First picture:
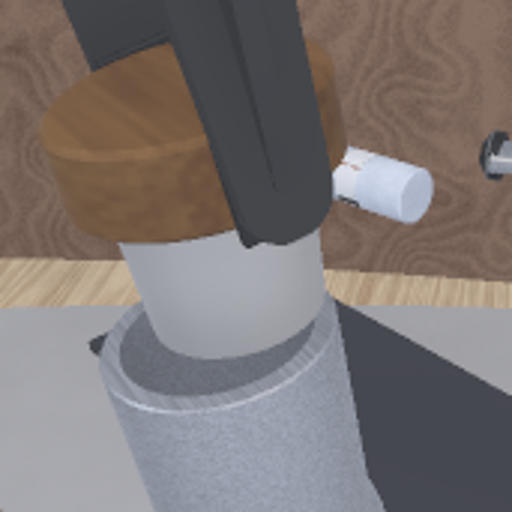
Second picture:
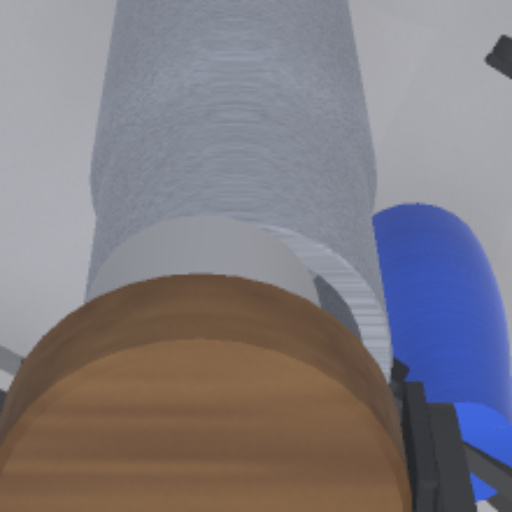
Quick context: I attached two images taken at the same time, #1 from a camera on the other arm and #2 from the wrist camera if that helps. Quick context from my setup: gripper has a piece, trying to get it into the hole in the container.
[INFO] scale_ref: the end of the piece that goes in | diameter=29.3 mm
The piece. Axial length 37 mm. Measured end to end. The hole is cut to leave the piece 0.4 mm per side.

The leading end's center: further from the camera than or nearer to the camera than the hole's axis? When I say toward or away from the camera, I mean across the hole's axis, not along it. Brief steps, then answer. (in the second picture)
The second picture: leading end at (203, 320), hole at (234, 363)
The first picture: leading end at (238, 304), hole at (215, 331)
Let g be the gap along the axis, d the offset away from the second picture's camera, and s the offset to the right in the second picture
s ≈ -3.7 mm
In the second picture it looks -4.8 mm out along the axis: 0.55 g + 0.84 d + 0.01 s = -4.8
In the first picture it looks 3.1 mm out along the axis: 0.83 g - 0.16 d - 0.54 s = 3.1
Solving: g = 0.2 mm, d = -5.8 mm
Final answer: Nearer
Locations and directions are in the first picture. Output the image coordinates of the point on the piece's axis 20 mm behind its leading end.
(209, 191)
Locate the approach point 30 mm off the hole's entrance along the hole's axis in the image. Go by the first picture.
(166, 153)
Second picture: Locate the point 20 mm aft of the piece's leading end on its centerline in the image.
(200, 424)
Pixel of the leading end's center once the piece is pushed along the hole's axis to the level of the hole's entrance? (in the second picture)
(203, 319)
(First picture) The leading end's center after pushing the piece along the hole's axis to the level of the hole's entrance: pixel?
(238, 304)
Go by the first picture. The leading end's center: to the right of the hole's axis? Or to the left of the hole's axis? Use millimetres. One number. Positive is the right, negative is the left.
4.4
